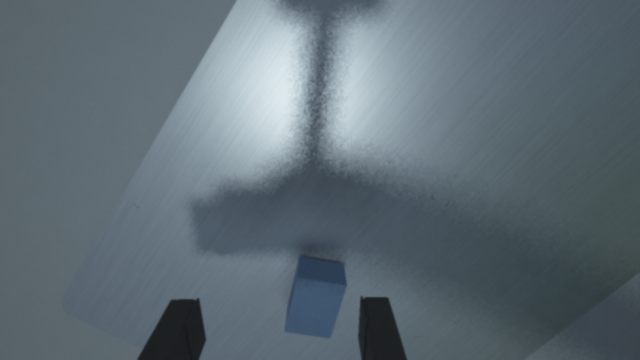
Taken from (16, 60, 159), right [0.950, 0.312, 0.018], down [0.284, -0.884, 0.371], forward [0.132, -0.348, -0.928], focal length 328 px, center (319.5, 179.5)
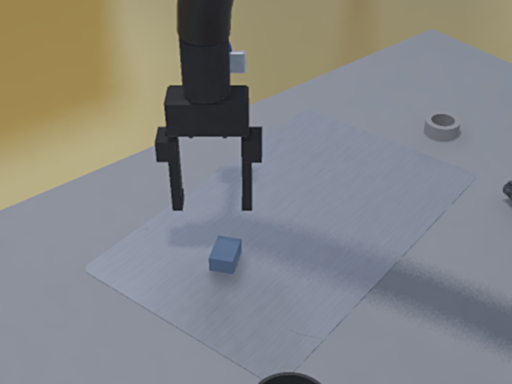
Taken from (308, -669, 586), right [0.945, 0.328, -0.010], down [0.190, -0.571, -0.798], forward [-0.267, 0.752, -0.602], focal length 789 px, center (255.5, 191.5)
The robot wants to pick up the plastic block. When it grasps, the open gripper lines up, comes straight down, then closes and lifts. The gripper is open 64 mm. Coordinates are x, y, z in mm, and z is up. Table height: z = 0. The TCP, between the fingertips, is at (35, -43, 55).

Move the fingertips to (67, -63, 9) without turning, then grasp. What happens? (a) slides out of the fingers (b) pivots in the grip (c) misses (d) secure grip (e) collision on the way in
d

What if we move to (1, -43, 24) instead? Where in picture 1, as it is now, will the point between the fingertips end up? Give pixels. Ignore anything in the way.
(220, 254)

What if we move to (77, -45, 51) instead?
(372, 337)
